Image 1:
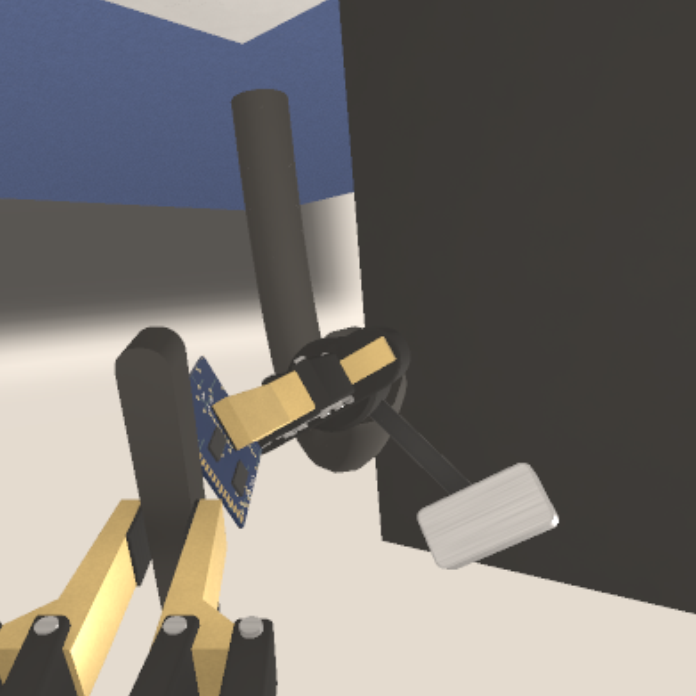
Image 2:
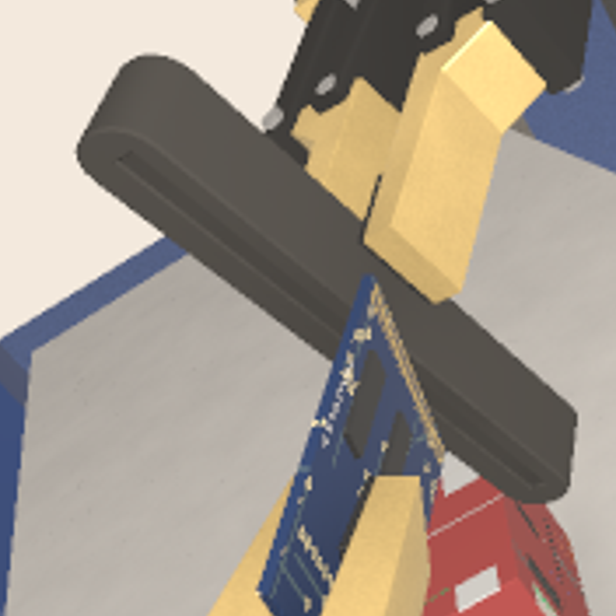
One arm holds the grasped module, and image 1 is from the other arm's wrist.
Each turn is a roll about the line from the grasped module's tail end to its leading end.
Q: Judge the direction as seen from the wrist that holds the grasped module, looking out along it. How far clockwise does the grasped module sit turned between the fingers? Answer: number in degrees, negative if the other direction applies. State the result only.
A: -6
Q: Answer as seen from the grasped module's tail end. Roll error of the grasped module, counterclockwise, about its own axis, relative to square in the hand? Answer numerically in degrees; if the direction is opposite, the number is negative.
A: 6
